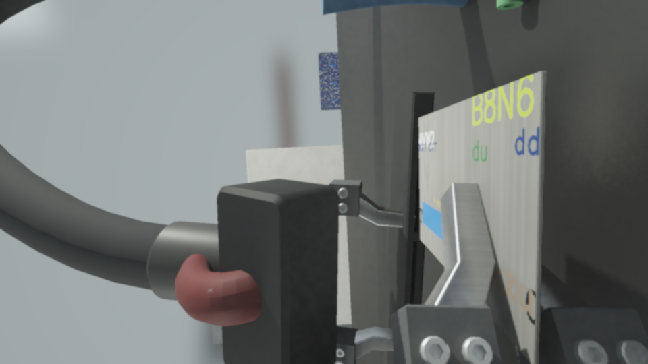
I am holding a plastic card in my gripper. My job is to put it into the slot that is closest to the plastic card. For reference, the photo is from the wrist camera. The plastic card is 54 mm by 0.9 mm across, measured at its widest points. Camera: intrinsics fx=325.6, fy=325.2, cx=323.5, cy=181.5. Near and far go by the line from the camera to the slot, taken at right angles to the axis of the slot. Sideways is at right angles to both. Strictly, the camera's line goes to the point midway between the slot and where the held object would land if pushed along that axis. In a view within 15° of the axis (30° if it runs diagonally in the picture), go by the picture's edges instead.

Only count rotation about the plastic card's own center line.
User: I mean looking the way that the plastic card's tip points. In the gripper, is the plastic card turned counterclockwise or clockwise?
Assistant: Counterclockwise
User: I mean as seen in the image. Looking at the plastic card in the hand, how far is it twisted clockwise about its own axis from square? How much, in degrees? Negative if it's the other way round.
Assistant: -3
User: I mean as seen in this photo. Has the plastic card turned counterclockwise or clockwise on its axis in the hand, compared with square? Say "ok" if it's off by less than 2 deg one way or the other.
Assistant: Counterclockwise
